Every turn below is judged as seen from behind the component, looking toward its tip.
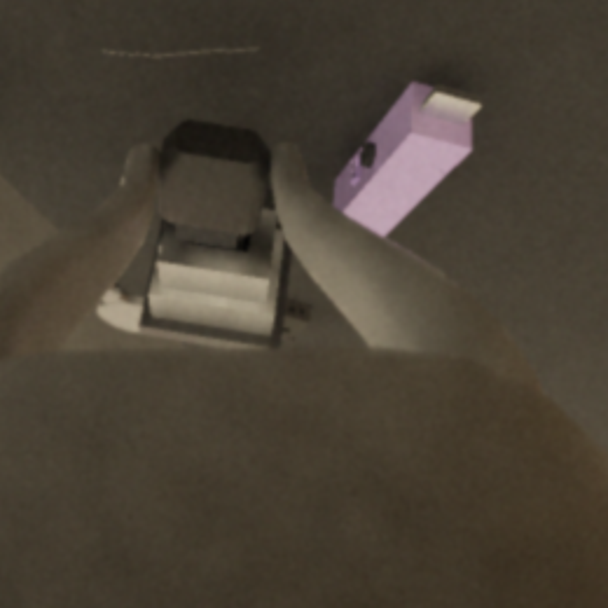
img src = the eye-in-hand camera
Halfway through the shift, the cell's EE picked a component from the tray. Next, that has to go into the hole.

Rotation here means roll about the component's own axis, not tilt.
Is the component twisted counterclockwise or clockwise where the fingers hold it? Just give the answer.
clockwise
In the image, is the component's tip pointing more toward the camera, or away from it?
away
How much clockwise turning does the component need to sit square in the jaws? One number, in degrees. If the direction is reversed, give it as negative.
-9
